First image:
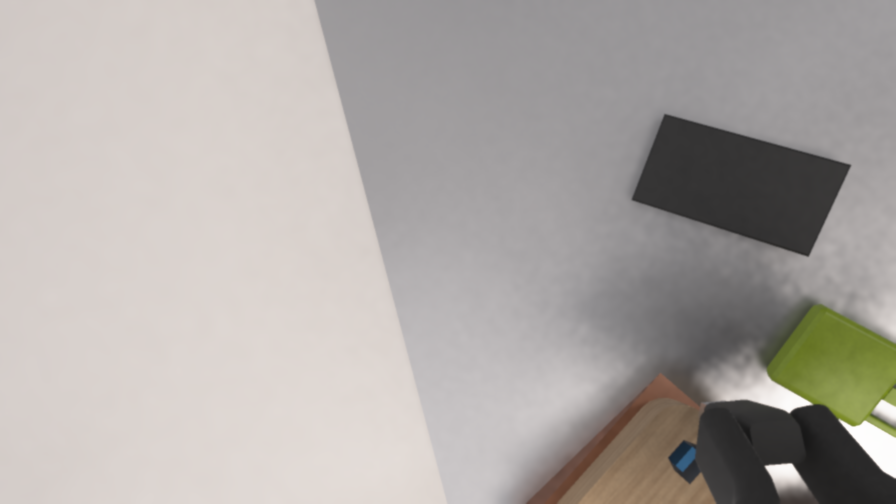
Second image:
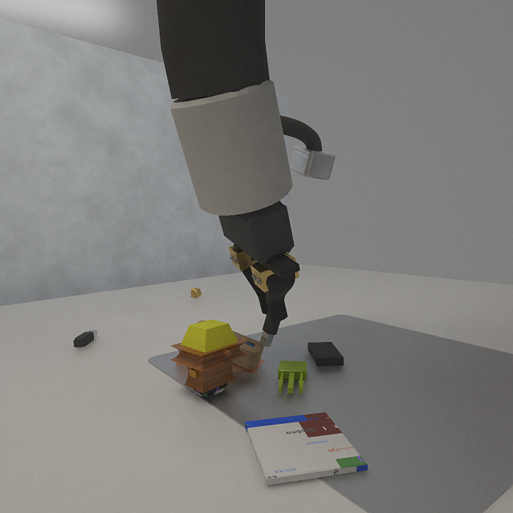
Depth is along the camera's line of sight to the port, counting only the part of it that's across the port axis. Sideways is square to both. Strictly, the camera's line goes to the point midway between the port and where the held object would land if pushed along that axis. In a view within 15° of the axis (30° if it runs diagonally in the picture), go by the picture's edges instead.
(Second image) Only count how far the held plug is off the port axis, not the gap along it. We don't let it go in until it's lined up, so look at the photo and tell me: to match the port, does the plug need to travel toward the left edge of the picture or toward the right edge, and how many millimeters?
Toward the left edge, 13 mm
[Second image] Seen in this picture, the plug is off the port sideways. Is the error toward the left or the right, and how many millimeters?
Toward the right, 13 mm
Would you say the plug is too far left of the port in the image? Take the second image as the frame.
No
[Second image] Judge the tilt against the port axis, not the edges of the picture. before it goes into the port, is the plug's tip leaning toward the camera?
yes
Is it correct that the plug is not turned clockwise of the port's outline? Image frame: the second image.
No
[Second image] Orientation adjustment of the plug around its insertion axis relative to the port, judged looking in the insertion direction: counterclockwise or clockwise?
counterclockwise
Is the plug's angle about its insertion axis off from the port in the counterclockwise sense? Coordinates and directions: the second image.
No.
